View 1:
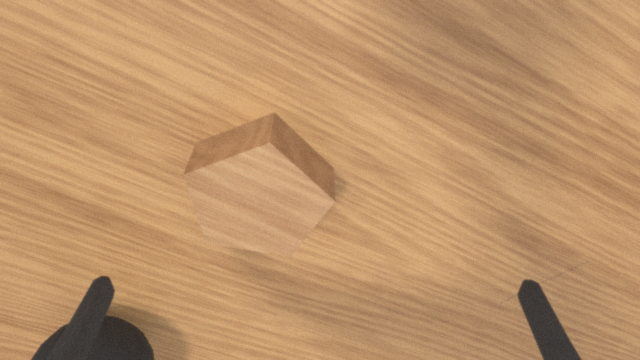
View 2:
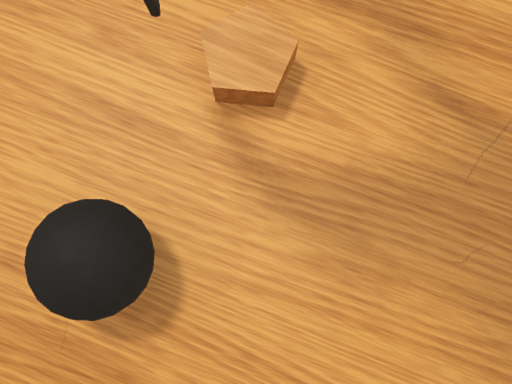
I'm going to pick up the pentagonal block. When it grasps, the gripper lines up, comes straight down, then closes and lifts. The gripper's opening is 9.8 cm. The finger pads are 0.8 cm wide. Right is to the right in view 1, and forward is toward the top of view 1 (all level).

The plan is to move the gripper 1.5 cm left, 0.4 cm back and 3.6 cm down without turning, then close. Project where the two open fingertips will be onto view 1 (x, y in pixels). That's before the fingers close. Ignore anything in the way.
(107, 201) and (427, 204)

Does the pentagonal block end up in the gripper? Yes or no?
Yes

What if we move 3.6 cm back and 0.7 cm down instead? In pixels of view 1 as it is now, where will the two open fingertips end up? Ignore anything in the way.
(153, 345) and (480, 347)
